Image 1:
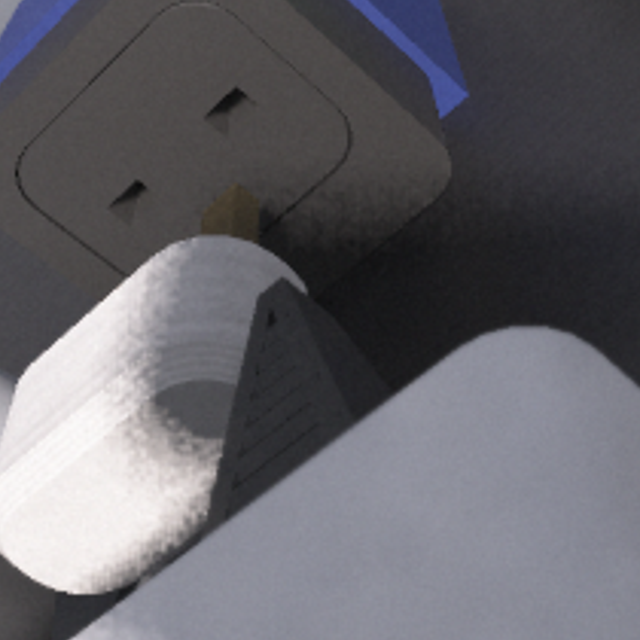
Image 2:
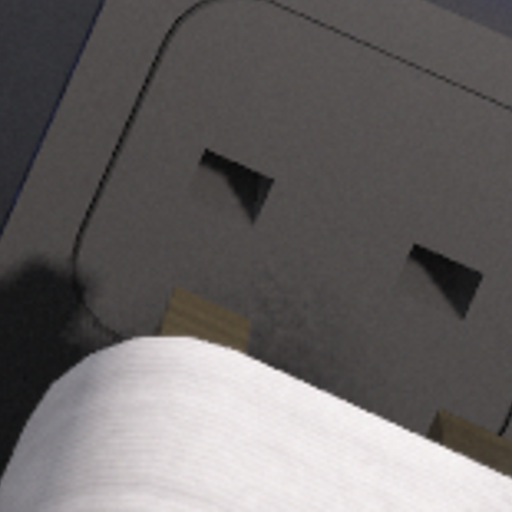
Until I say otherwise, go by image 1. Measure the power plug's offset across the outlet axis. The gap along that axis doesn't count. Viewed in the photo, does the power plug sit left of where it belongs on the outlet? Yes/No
No

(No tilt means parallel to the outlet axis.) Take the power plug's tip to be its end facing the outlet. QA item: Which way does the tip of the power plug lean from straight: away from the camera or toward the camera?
The tip leans 2° toward the camera.
